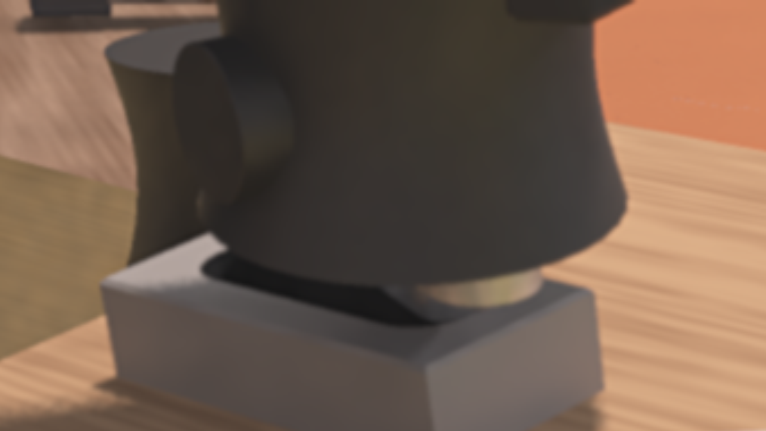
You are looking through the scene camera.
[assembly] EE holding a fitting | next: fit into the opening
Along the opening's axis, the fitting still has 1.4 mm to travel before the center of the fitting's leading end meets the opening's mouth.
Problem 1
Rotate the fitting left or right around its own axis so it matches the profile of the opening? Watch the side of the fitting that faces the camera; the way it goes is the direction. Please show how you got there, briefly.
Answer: Across its leading end, its midline runs from [394, 297] to [437, 286]
Matched to the opening, that would run from [398, 299] to [433, 284]
So it's rolled about 15° left
So: Right

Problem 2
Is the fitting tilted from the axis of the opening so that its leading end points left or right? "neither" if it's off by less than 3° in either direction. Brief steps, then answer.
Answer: Leading end at [416, 292]
20 mm back along its center line: [407, 27]
If it were straight, that would be at [380, 25]
The difference has a component of 26.1 px right
At about 14.28 px/mm, that's 26.1 / 14.28 = 1.8 mm
Its tail end leans asin(1.8 / 20) = 5° that way, so its leading end points left
So: Left

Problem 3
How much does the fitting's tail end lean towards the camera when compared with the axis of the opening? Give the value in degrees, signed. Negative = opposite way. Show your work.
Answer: Leading end at [416, 292]
20 mm back along its center line: [407, 27]
If it were straight, that would be at [380, 25]
The difference has a component of 4.3 px towards the camera
At about 3.95 px/mm, that's 4.3 / 3.95 = 1.1 mm
Its tail end leans asin(1.1 / 20) = 3° that way, so its leading end points away from the camera
So: +3

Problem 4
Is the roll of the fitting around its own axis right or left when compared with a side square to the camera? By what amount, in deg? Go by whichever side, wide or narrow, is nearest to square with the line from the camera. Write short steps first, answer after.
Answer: Across its leading end, its midline runs from [394, 297] to [437, 286]
Square to the camera, that would run from [391, 293] to [441, 291]
So it's rolled about 28° right
So: 28° right

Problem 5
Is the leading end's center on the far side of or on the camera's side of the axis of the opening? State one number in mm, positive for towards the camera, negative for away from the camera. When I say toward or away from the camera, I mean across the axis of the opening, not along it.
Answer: +8.1
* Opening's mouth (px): [339, 282]
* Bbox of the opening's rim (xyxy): [199, 241, 486, 327]
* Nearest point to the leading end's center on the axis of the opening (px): [336, 264]
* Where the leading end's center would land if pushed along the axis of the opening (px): [418, 310]
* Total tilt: 6°
